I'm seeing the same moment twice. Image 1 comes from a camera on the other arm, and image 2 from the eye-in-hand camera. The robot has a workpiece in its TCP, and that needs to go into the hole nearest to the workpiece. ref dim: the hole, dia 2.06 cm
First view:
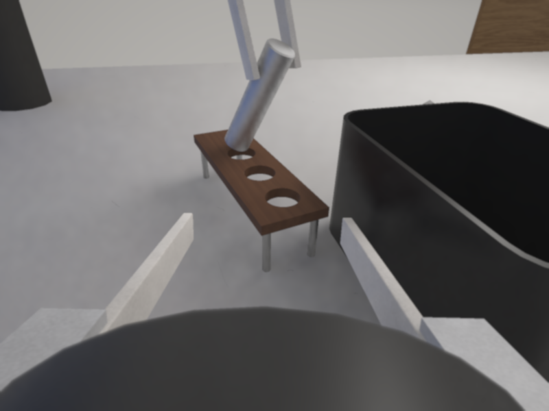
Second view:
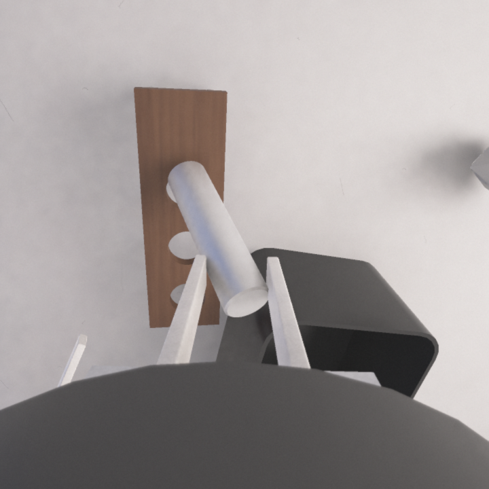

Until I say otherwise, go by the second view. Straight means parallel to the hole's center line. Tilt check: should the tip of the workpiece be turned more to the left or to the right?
right
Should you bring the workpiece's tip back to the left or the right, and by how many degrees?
The right, 15°
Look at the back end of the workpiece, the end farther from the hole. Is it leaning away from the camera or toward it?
Away
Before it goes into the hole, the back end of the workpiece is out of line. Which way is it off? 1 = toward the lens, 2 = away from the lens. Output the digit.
2
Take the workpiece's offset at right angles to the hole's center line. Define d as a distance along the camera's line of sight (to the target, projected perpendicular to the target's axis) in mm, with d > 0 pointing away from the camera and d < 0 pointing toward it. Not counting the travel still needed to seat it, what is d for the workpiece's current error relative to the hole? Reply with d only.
-9
